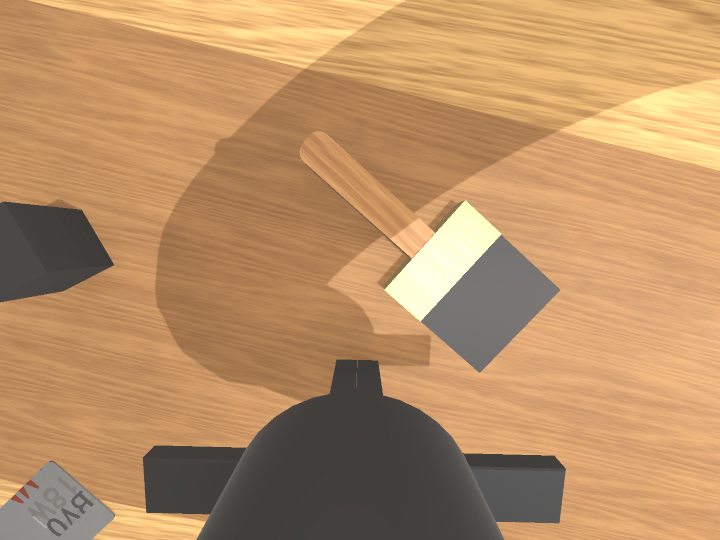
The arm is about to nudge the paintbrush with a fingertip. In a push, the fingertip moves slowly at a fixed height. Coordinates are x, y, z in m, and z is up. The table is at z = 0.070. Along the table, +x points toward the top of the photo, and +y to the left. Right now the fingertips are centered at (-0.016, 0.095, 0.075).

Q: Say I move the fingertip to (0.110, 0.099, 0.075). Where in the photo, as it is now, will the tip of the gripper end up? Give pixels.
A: (348, 141)

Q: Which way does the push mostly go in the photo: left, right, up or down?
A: up

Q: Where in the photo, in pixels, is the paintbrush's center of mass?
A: (436, 259)

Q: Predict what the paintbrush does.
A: It slides, and turns clockwise by about 20° (seen from above).
